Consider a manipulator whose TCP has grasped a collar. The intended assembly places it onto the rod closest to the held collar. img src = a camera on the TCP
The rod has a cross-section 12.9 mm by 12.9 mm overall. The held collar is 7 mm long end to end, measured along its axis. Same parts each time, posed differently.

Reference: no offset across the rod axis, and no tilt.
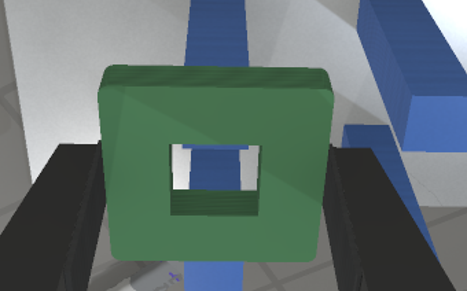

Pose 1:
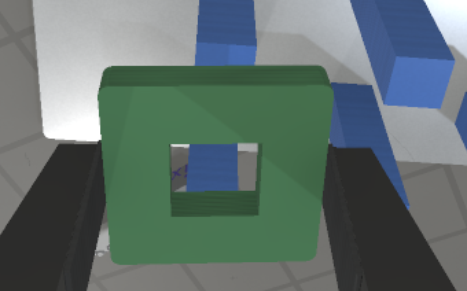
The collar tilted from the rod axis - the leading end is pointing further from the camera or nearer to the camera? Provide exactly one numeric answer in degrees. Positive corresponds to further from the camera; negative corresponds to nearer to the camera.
5
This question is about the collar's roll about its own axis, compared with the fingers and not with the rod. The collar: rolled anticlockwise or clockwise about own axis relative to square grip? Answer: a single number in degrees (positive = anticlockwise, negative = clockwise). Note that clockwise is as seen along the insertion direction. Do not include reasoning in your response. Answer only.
0
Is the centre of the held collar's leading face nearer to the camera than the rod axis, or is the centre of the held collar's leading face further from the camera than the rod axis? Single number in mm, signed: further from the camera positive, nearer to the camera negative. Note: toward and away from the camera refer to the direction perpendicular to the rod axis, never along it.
-2.2
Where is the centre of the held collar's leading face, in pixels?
(214, 156)
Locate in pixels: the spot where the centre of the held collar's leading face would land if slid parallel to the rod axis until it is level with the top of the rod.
(216, 61)

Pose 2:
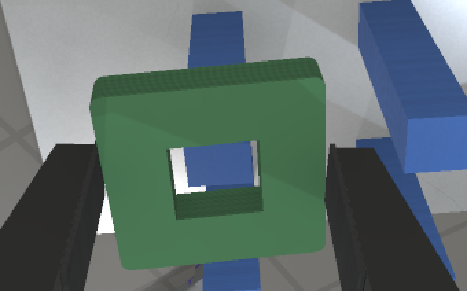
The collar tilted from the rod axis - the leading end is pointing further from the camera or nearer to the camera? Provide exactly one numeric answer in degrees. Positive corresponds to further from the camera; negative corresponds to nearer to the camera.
0
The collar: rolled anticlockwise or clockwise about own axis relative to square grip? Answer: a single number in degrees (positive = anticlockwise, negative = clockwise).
5
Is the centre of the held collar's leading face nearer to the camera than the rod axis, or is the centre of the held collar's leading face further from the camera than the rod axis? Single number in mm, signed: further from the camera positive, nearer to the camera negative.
-8.1
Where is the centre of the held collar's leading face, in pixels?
(214, 156)
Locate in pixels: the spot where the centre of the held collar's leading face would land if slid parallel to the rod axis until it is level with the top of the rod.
(214, 124)

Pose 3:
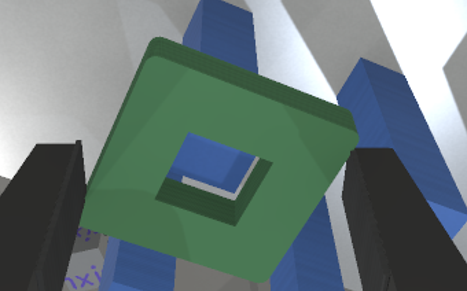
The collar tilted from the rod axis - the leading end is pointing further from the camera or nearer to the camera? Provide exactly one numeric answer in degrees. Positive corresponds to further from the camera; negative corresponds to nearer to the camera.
0
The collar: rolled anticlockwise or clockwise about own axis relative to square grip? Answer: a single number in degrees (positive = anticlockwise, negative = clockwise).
-23
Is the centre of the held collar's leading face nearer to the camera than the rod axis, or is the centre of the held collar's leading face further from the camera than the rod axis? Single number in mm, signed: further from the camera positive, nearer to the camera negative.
0.0
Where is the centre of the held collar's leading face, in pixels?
(213, 156)
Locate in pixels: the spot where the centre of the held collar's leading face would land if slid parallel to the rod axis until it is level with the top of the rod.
(213, 155)

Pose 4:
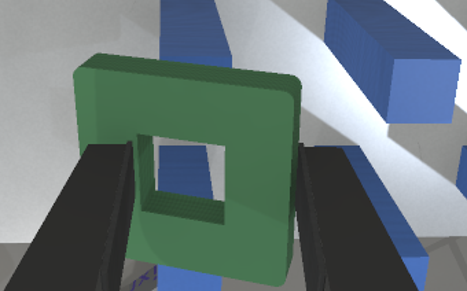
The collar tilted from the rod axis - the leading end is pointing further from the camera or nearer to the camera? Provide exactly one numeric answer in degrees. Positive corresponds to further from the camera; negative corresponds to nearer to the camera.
-1
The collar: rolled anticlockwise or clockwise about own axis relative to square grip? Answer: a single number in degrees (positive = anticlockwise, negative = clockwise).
1
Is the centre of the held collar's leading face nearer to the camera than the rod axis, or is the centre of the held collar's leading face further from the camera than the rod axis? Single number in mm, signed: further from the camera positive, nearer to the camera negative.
10.1
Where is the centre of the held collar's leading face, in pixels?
(194, 159)
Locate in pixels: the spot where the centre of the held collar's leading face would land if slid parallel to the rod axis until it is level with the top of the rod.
(192, 141)
